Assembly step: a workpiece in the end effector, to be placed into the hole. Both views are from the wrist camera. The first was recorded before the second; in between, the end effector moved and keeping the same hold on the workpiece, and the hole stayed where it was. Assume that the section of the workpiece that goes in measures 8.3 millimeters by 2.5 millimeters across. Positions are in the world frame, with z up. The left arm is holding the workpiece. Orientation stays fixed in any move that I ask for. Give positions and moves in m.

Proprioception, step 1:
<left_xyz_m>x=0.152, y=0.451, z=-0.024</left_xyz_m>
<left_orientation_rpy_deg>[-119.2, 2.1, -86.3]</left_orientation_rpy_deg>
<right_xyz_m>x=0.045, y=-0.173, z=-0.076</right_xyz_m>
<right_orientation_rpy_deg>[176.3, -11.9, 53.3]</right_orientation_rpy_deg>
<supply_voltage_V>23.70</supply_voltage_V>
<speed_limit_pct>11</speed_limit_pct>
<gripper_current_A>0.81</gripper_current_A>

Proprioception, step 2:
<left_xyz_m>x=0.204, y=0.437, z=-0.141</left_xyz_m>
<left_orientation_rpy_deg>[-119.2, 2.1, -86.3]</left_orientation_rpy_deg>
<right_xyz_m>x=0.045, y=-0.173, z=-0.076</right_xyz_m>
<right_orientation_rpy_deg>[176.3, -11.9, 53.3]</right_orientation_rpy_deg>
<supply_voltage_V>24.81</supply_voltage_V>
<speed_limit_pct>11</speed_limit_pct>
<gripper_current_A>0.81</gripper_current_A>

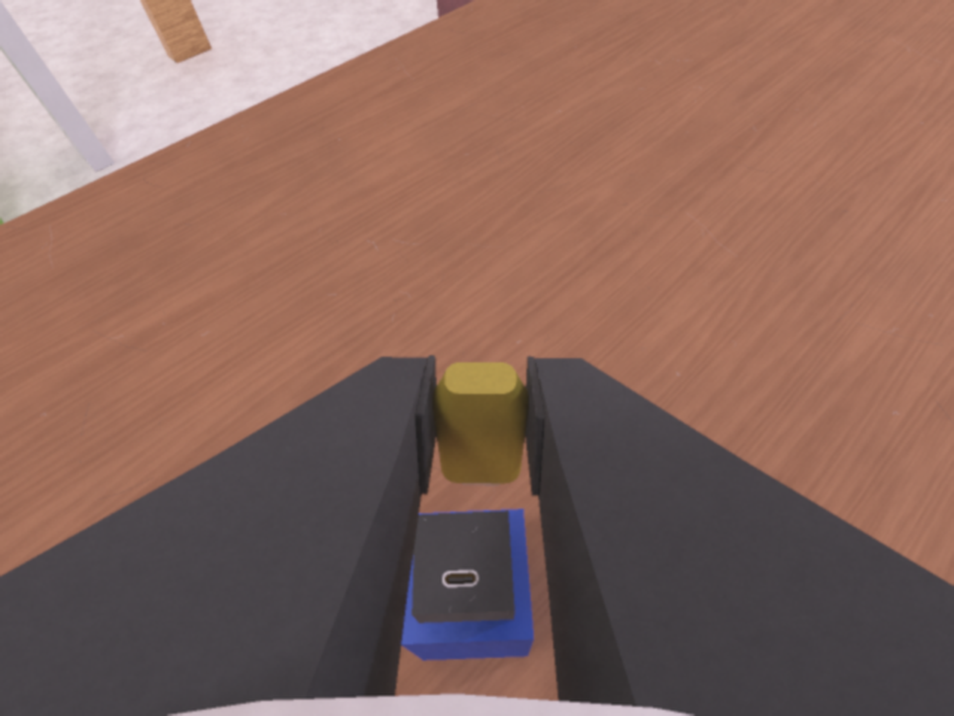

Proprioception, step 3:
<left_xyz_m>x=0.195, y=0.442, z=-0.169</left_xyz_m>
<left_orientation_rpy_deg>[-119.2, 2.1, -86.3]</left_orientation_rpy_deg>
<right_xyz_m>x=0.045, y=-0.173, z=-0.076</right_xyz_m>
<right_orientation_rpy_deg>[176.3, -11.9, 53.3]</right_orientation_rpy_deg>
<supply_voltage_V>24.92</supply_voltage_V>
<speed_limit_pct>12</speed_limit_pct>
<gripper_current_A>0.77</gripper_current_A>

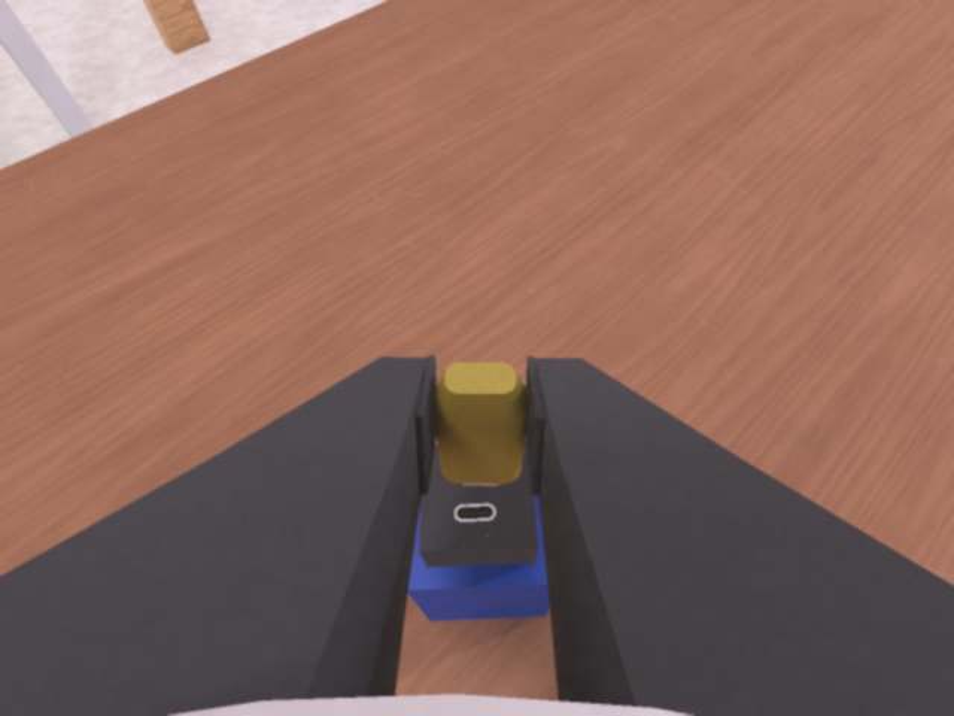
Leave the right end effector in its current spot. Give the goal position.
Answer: x=0.045, y=-0.173, z=-0.076

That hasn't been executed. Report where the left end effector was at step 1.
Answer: x=0.152, y=0.451, z=-0.024

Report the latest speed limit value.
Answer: 12%
